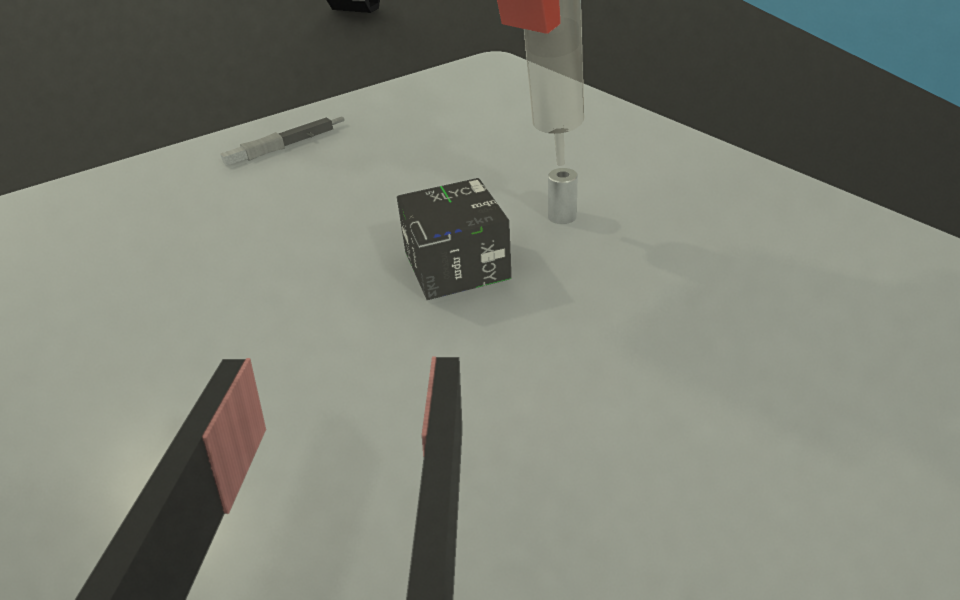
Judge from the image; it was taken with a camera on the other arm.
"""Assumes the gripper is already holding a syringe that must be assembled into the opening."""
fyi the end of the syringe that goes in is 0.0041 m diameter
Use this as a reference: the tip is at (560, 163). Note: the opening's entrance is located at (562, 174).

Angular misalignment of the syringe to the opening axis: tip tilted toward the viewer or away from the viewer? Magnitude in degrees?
8 degrees away

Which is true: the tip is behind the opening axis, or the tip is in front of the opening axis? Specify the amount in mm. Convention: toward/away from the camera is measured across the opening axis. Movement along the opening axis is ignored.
6 mm in front

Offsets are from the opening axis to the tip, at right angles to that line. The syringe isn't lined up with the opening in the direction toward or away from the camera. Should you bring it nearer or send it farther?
Farther

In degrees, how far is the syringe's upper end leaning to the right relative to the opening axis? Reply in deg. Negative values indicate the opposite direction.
-4

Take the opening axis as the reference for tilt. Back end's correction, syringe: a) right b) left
a

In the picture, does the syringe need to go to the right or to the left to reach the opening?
It needs to go to the right.

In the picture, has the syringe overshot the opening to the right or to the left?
It has overshot to the left.

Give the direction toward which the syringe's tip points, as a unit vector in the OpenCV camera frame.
[0.14, 0.68, 0.72]

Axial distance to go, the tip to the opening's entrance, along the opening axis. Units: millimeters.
8 mm

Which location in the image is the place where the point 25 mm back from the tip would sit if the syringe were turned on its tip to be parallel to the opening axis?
(561, 105)

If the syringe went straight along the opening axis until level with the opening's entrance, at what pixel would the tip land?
(560, 181)
